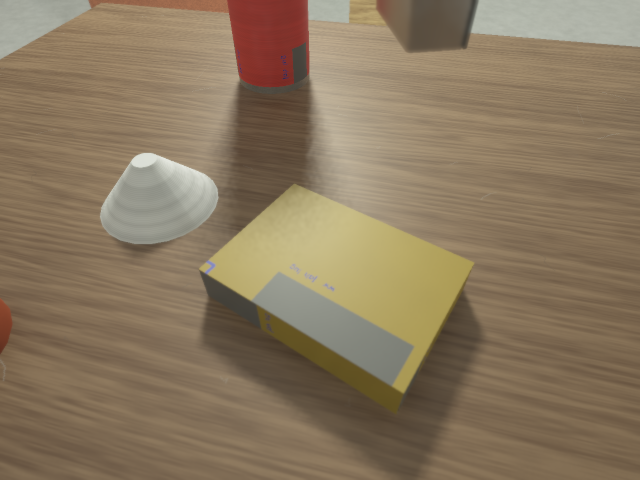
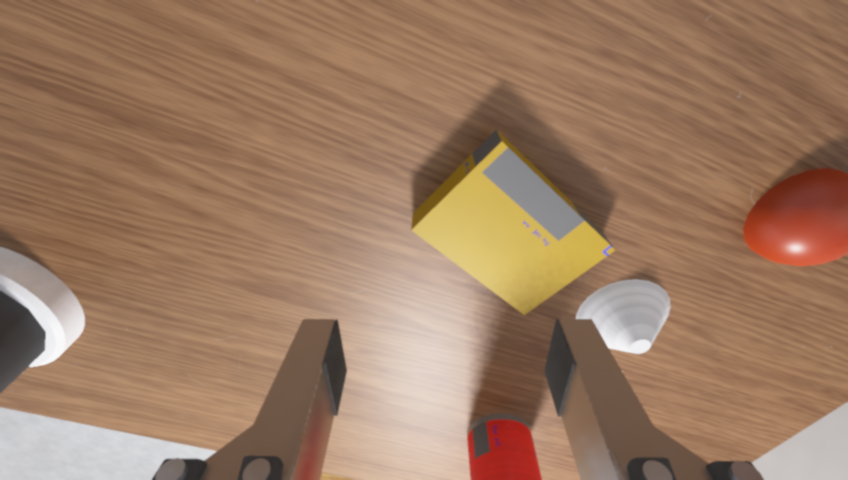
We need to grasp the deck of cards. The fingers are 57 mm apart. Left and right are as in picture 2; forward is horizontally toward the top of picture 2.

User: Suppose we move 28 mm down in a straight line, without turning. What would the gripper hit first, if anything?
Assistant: Nothing
